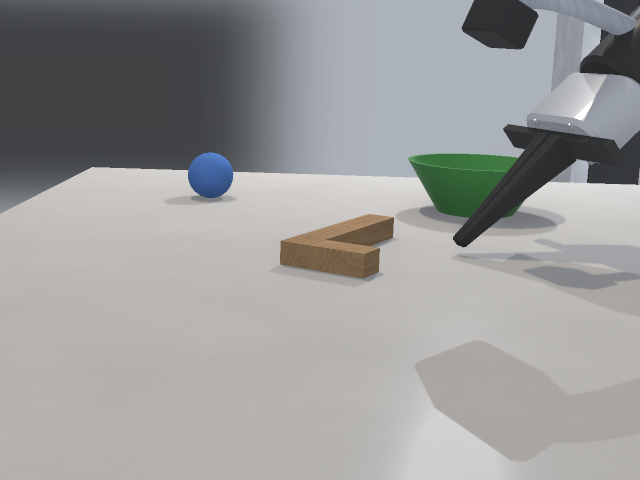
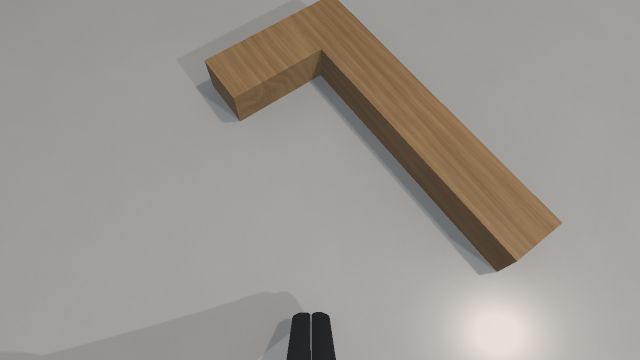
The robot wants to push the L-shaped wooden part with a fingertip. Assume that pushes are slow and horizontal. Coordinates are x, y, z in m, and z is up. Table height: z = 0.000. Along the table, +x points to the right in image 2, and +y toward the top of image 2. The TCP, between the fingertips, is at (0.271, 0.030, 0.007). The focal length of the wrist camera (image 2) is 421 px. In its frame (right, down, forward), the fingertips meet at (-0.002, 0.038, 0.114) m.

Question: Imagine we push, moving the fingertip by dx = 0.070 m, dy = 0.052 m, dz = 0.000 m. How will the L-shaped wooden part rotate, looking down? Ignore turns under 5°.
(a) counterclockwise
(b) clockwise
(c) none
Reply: a

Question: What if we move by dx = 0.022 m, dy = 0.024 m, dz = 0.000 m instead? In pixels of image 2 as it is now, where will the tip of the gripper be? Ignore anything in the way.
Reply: (387, 233)

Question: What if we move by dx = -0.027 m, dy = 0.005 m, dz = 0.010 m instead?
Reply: (203, 293)

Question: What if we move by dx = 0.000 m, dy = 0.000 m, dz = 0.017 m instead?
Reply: (310, 312)

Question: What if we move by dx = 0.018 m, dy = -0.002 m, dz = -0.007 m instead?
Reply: (374, 328)
